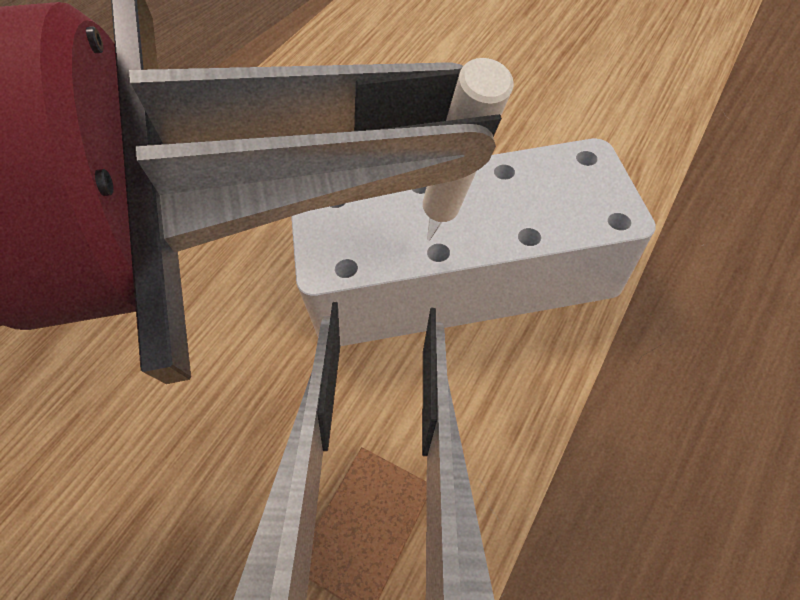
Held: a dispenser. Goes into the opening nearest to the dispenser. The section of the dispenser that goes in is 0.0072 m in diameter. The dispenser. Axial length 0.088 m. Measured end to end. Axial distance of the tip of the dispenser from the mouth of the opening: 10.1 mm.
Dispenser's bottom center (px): (428, 238)
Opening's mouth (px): (438, 252)
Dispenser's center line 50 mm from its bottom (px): (454, 168)
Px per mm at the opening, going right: 2.5
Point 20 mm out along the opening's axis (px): (438, 220)
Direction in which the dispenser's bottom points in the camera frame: [-0.10, 0.31, 0.94]
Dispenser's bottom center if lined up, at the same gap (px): (438, 236)
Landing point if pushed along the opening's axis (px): (429, 254)
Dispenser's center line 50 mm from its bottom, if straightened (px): (426, 137)
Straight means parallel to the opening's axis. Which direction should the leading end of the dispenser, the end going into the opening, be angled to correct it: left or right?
right
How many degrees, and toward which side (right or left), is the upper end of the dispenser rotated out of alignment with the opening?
10° to the right
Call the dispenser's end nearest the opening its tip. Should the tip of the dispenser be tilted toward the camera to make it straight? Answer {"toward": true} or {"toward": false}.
{"toward": true}
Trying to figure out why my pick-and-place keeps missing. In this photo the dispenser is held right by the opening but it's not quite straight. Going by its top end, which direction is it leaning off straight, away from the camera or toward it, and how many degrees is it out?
Toward the camera, 14°
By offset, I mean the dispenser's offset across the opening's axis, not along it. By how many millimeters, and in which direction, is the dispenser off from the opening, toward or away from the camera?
1 mm toward the camera
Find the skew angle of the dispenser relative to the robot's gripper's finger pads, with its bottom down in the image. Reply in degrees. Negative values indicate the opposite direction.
0
